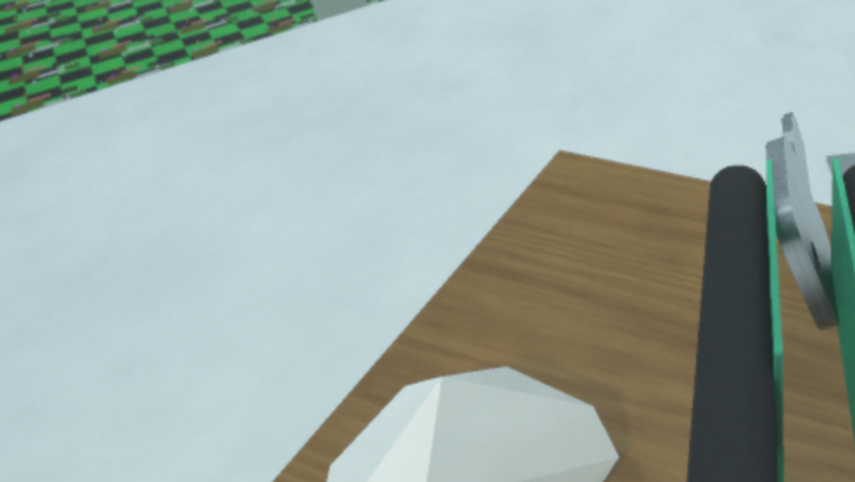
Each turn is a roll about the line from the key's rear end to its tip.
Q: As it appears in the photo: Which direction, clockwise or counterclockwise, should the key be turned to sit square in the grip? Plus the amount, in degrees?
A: clockwise, 20°
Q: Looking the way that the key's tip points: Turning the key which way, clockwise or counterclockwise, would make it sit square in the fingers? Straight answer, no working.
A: clockwise
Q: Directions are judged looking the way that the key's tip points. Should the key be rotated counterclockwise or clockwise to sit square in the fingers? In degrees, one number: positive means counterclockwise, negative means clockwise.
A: -20
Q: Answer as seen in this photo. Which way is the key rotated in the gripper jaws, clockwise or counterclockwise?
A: counterclockwise
